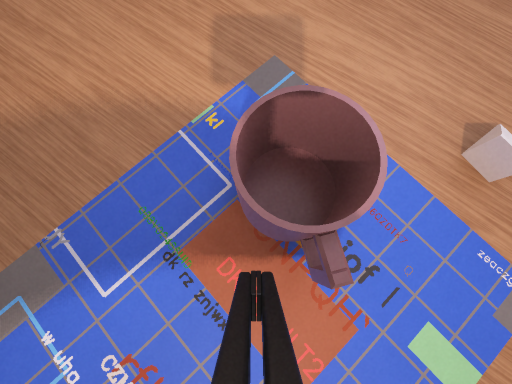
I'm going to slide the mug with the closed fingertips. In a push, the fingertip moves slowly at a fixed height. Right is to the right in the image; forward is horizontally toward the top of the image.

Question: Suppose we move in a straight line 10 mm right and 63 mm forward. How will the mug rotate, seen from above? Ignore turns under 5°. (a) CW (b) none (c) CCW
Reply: a
